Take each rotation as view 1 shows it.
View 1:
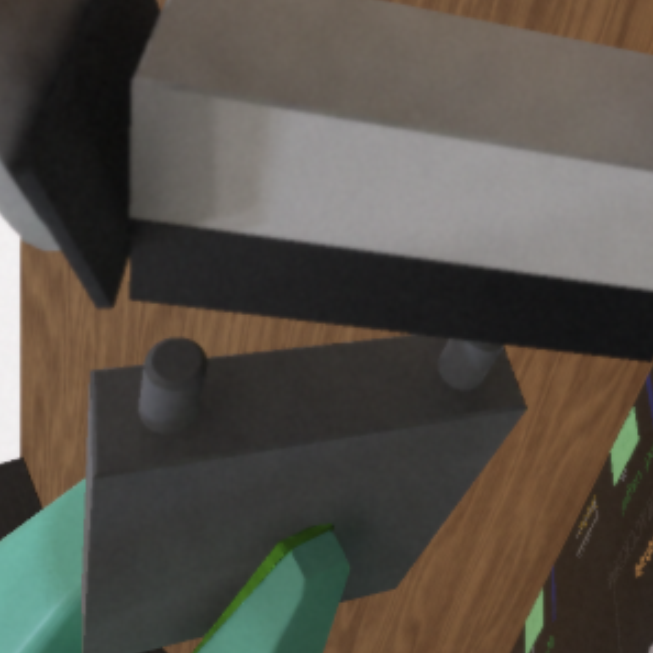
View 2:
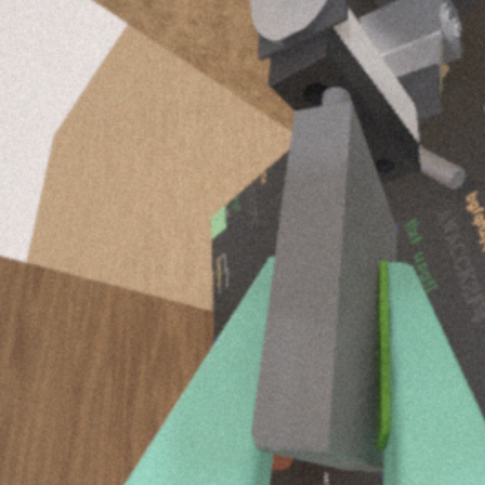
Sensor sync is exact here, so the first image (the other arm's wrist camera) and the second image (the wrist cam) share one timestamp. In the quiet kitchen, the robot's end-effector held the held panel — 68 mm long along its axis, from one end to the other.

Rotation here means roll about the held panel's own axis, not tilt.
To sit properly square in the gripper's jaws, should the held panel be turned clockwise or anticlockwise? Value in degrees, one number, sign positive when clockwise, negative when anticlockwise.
-18.2
